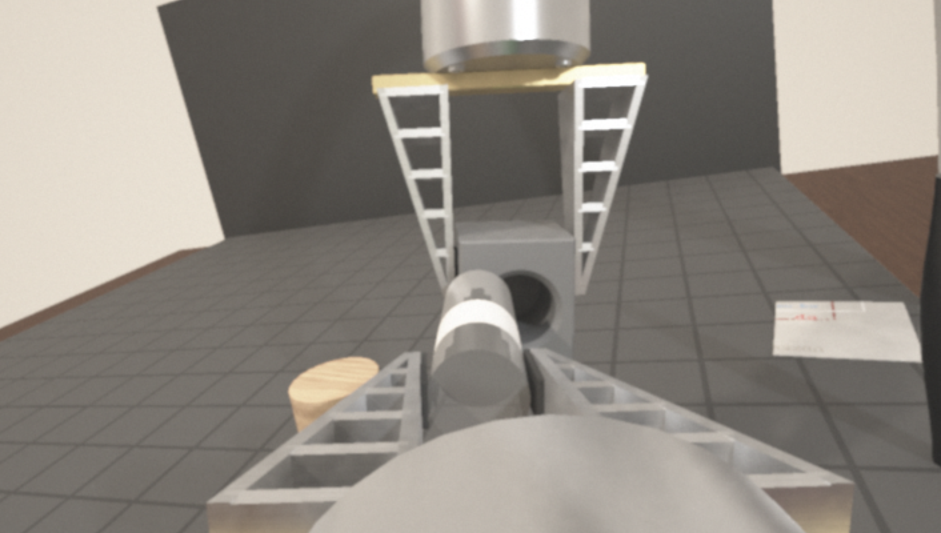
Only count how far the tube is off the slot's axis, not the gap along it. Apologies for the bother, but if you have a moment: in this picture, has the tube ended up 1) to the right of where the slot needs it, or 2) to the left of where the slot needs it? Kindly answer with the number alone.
2
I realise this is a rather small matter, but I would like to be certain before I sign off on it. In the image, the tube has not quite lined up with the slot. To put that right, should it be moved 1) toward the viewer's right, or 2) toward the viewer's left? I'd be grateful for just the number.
1
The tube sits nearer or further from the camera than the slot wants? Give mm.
Nearer, 8.3 mm.
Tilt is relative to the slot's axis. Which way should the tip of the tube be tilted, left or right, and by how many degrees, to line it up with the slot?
Left, 3 degrees
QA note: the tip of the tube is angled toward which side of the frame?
Right
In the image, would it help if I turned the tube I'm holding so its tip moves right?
No
